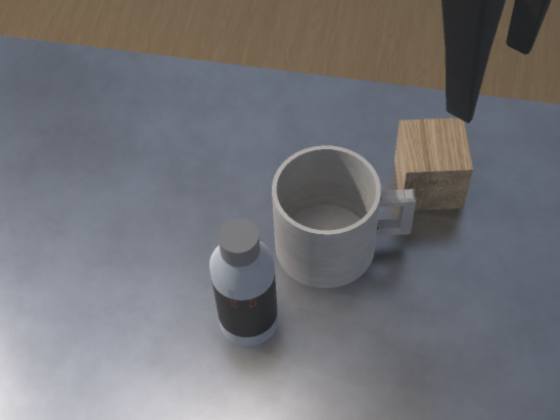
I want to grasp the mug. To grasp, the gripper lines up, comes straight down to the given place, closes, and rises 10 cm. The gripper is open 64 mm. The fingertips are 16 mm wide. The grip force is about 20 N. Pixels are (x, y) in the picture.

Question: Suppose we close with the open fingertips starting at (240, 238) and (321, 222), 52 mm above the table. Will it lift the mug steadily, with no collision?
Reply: Yes.
